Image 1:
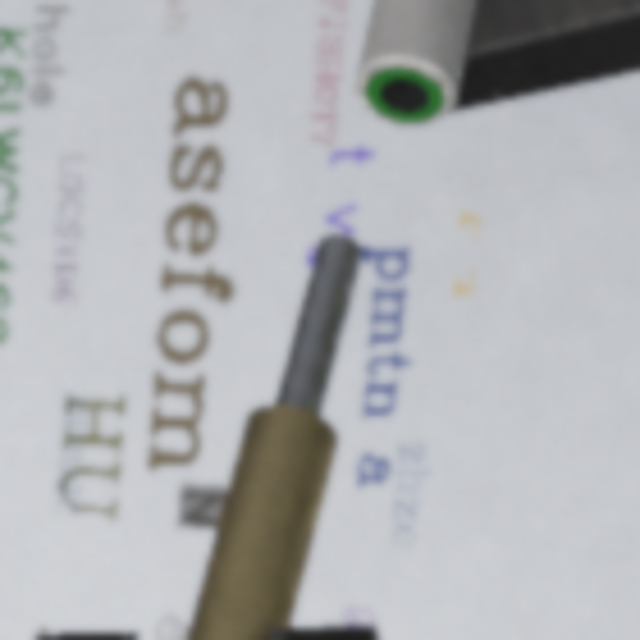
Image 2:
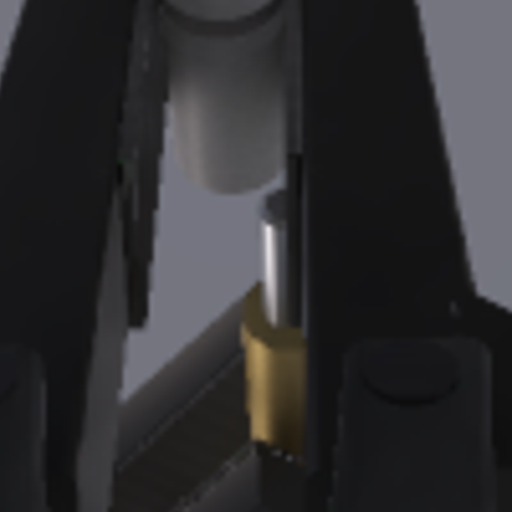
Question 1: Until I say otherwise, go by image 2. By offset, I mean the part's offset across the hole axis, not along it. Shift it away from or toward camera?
Toward

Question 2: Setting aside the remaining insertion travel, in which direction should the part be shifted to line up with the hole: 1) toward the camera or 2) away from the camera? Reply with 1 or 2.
1

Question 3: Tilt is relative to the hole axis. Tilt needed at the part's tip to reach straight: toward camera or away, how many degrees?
Away, 2°

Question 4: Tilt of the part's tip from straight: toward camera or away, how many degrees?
Toward, 2°

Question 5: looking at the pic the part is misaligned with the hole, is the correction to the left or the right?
to the left

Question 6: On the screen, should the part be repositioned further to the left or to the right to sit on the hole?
It should be repositioned further to the left.

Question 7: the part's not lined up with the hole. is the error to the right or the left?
to the right
